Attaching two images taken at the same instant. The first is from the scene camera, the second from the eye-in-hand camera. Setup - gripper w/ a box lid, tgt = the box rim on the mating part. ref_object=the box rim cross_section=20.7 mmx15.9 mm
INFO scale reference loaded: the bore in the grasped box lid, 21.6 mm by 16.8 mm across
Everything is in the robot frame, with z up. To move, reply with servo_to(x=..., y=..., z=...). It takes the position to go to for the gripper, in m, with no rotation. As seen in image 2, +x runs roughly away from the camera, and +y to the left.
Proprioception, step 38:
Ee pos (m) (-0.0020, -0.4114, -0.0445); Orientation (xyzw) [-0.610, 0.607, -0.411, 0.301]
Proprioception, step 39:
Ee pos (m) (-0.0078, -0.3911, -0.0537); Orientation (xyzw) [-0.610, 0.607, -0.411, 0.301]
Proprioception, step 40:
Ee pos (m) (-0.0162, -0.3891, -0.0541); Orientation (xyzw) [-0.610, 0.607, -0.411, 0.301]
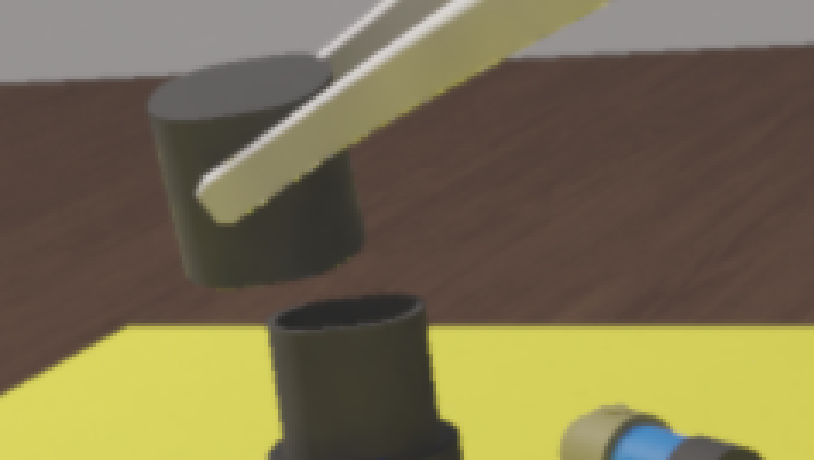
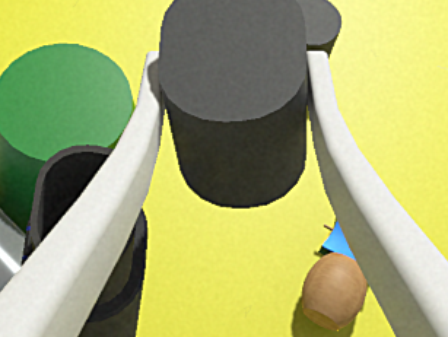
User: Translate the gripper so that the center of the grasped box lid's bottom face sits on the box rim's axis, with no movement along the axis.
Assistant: servo_to(x=-0.0260, y=-0.3643, z=-0.0541)
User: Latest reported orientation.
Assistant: [-0.610, 0.607, -0.411, 0.301]
